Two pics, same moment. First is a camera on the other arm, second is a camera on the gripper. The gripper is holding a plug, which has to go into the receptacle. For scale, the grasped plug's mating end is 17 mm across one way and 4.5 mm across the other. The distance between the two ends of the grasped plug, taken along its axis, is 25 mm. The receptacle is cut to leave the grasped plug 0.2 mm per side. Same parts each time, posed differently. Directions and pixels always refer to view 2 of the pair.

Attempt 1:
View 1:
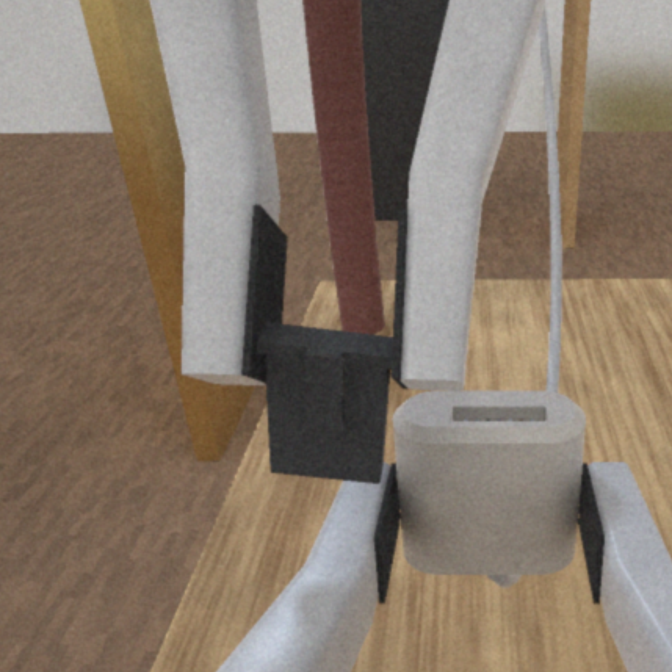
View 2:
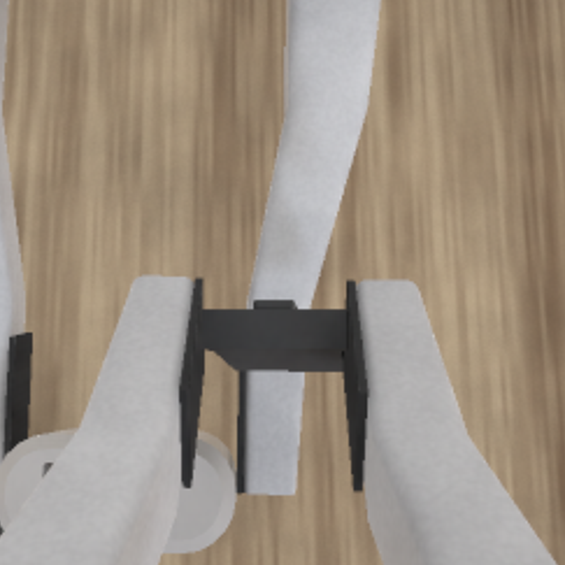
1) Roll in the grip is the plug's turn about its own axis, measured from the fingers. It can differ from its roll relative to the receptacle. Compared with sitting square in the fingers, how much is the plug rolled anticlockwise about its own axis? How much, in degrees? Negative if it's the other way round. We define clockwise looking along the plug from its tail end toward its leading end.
0
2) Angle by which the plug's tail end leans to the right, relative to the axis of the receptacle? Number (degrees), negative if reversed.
-8
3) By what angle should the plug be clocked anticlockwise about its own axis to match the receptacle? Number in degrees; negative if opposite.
0
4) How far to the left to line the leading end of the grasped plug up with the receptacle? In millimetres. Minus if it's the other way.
27.6
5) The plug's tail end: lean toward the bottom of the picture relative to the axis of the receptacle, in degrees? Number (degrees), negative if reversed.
-6
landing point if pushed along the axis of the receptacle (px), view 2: [290, 356]

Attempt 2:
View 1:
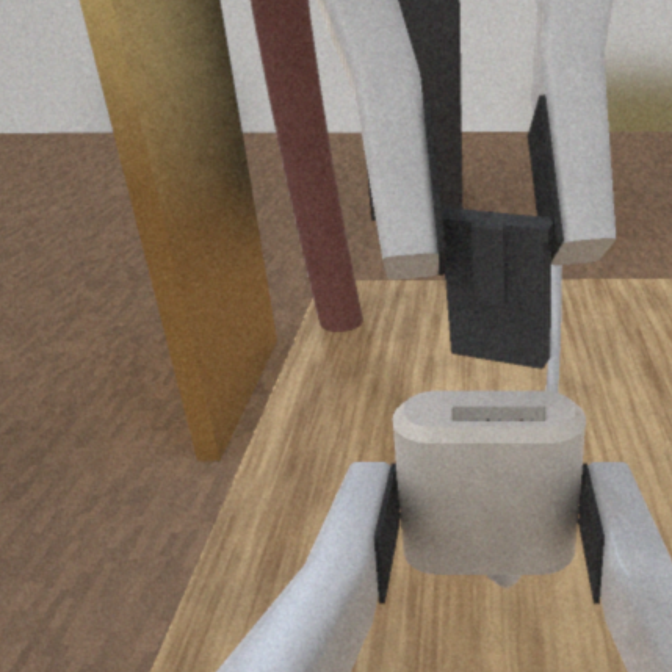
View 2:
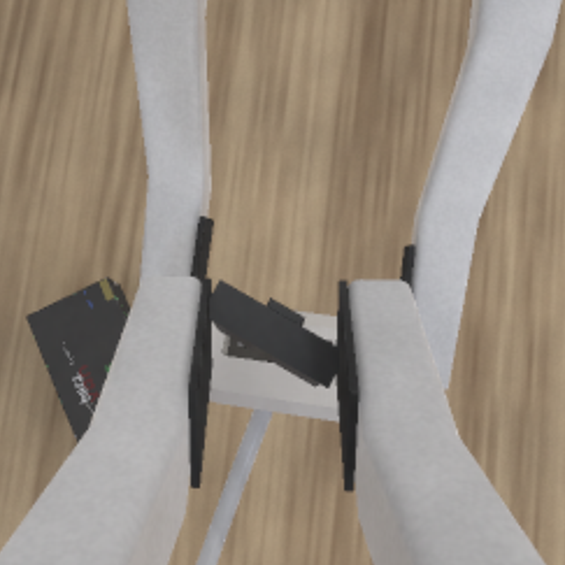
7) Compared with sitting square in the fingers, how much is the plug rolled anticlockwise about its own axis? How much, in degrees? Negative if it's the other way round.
-29
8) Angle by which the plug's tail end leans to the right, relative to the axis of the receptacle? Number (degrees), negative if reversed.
2
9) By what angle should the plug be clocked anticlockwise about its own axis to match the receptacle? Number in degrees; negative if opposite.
21
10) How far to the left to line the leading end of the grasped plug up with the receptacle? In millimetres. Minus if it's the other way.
-0.1
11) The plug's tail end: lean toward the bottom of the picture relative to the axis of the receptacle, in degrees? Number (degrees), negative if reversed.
-1
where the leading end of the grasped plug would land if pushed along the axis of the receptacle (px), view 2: [276, 347]

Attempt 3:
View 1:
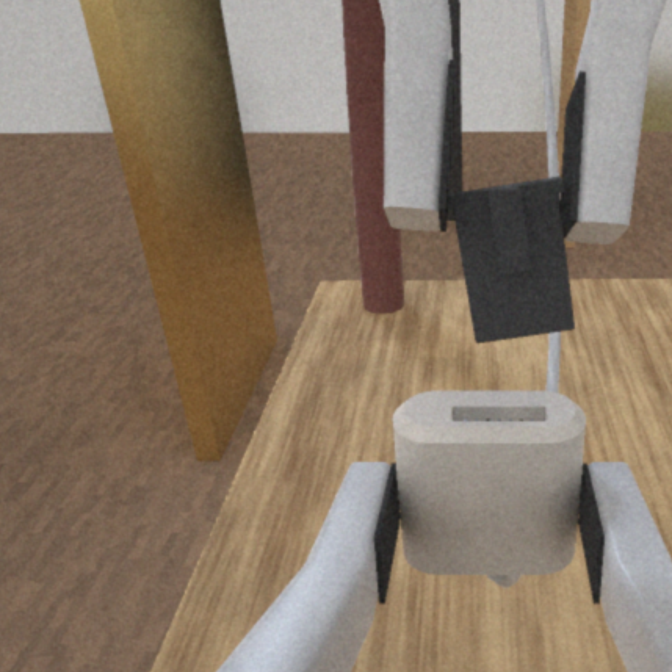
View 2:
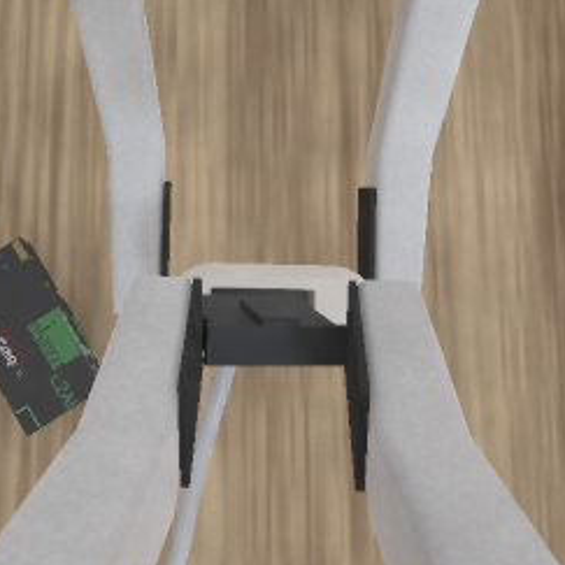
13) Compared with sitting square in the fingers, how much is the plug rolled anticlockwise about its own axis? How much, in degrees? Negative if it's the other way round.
-2
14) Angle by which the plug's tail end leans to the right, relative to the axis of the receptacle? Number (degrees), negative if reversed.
9
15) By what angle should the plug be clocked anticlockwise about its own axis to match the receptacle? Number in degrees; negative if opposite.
0
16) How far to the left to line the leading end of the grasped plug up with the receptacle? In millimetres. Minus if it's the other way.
-4.4
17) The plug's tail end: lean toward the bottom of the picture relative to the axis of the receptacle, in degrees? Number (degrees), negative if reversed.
11
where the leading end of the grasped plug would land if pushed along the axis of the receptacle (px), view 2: [236, 309]

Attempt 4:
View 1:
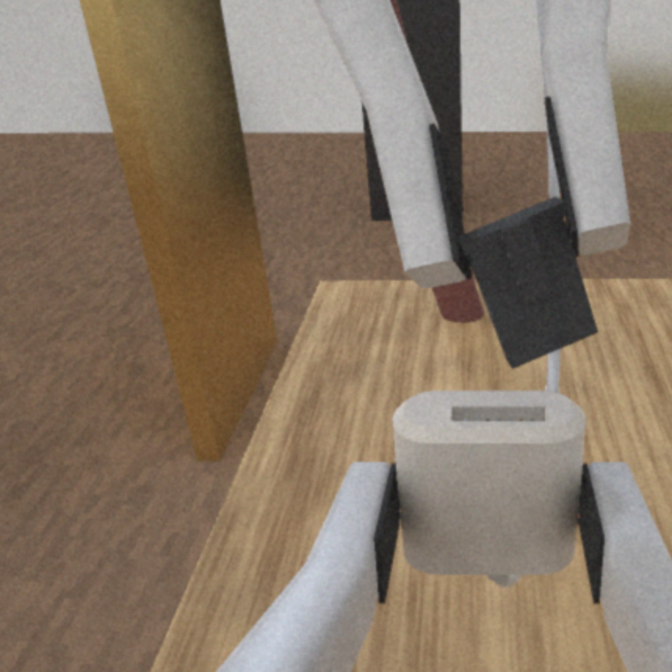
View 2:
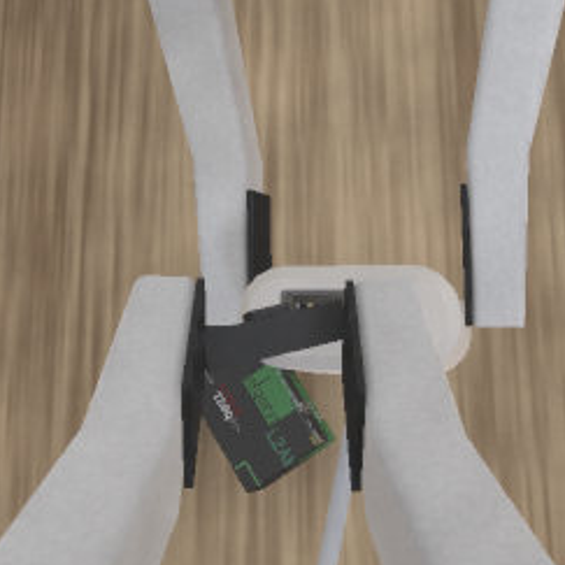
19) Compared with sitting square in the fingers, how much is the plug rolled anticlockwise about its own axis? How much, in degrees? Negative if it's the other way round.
14
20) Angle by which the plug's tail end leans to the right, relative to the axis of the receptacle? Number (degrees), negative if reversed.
19
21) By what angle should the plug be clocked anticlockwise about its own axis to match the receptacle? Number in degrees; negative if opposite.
-14
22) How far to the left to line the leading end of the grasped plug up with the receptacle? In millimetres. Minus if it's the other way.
-9.7
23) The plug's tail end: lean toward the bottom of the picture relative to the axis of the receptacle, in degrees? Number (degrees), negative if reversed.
2
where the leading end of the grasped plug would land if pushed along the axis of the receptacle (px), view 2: [273, 343]

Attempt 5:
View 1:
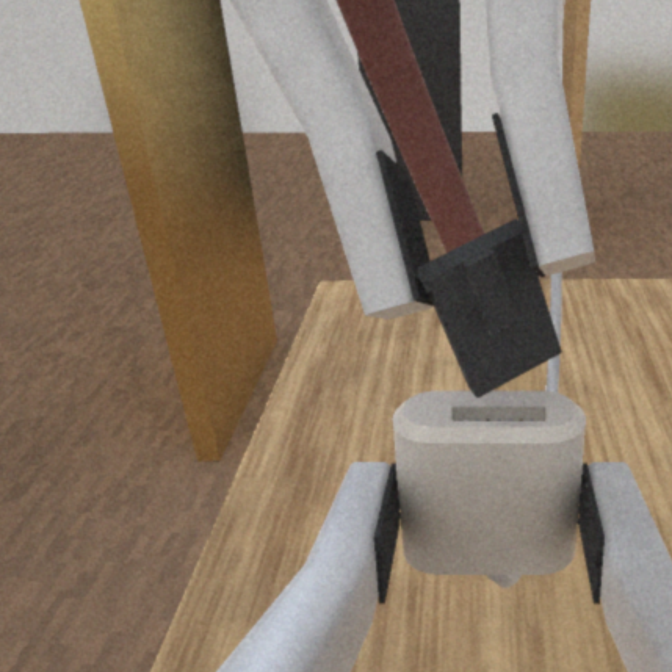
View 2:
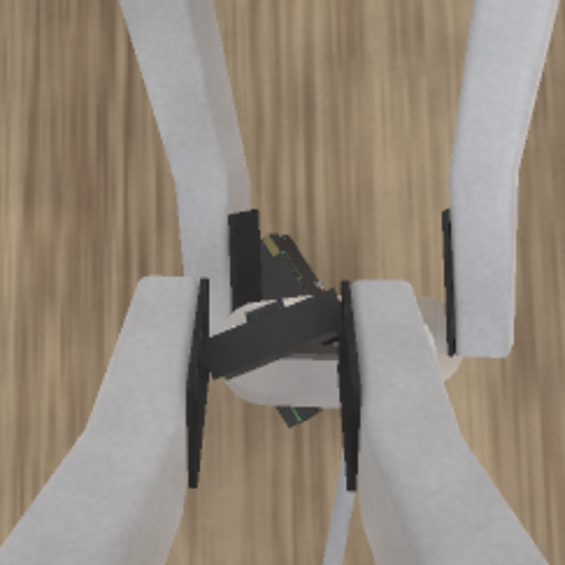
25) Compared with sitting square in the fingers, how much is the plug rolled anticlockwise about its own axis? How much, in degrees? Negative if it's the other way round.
23
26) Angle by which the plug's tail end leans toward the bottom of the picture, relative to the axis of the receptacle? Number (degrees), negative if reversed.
-3
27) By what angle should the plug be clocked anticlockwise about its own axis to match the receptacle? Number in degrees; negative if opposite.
-23
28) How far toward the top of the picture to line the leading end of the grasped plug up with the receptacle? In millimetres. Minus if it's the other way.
-1.2
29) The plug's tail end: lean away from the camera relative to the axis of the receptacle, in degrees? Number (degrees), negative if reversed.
-19
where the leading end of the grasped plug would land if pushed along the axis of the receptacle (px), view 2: [291, 340]

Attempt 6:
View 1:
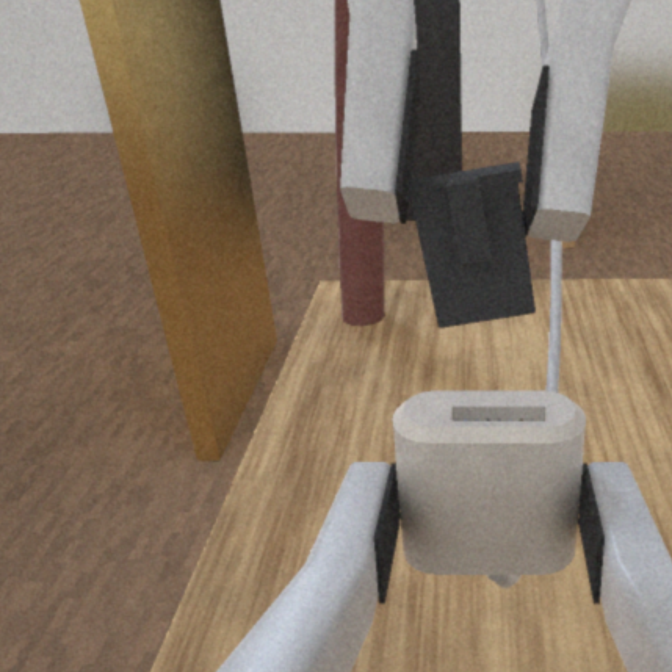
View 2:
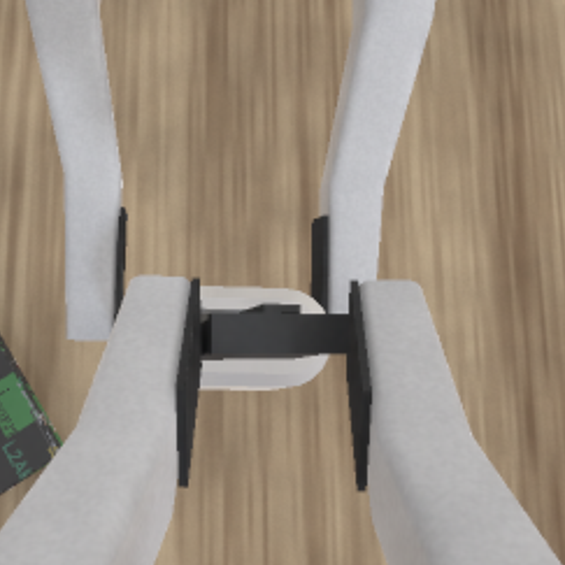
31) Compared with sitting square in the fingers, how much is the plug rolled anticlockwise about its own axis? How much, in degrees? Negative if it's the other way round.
2
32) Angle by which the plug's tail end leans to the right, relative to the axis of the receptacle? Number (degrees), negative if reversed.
9
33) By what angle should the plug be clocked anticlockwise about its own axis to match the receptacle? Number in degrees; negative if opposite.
-2
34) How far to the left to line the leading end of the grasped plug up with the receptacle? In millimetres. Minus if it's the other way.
2.1
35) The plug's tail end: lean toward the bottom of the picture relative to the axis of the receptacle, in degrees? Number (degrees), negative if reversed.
0
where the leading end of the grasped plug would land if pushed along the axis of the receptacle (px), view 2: [228, 350]
